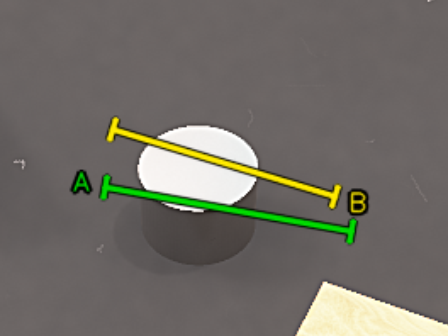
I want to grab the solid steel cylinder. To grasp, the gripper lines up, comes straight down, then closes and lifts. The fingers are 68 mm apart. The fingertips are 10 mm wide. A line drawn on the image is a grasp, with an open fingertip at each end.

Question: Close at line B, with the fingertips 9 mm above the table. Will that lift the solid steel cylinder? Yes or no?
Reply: No
